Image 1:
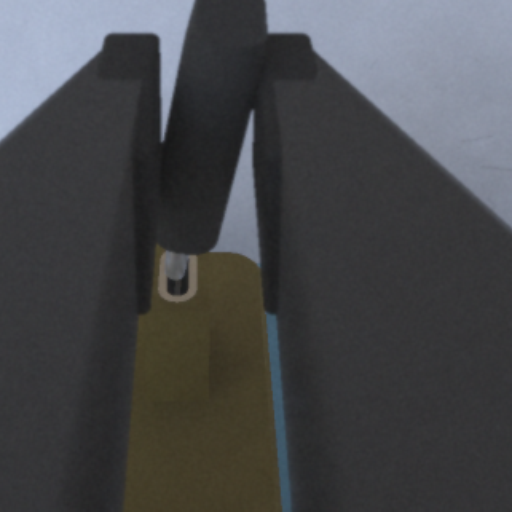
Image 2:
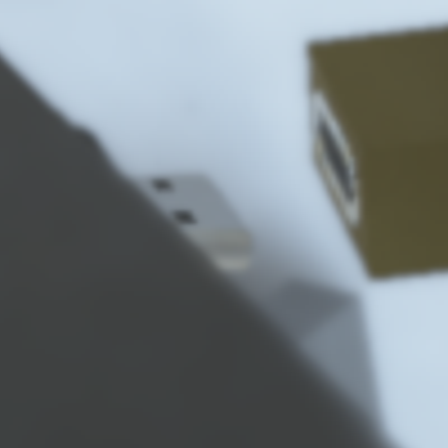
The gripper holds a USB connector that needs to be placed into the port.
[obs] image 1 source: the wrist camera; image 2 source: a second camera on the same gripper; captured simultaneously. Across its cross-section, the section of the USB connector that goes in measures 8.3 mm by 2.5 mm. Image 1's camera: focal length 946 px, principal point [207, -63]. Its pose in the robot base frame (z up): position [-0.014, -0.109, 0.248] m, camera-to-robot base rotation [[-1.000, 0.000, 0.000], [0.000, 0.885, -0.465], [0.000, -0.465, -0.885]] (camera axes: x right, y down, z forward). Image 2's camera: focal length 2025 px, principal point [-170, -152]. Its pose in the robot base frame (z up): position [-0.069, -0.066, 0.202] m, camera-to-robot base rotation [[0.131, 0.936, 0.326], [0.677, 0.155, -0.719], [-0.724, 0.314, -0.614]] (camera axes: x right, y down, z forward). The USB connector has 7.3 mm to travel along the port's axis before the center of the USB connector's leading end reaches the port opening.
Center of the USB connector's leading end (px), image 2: [227, 218]
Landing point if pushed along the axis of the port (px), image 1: [175, 301]
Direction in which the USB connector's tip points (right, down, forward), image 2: [0.98, -0.01, 0.18]

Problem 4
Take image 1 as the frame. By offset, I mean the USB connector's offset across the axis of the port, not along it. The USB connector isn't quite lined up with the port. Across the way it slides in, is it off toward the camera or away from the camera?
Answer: toward
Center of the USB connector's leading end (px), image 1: [175, 254]
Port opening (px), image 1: [178, 274]
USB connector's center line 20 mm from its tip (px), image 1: [203, 135]
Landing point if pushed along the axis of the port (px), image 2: [358, 203]
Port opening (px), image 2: [335, 156]

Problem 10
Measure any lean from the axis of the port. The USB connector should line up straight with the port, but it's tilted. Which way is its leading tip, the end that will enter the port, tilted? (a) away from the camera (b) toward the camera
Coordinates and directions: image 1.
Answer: a

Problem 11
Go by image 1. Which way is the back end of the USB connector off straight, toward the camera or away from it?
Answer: Toward the camera, by 10°.

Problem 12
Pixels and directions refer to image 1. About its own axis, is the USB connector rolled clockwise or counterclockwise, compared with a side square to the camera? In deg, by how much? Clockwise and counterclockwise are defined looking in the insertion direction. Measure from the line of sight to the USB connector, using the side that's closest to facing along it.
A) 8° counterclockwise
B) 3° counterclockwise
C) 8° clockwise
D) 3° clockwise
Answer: A

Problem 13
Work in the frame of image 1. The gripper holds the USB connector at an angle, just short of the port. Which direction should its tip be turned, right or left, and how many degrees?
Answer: Right, 10 degrees
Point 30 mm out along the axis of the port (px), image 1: [175, 74]

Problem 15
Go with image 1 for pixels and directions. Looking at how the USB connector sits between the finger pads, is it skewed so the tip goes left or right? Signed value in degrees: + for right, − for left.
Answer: -10

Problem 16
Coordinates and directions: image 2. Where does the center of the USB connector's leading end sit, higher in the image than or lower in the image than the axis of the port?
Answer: Lower

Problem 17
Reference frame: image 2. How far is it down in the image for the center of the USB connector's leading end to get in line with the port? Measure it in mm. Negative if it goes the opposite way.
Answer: -2.8
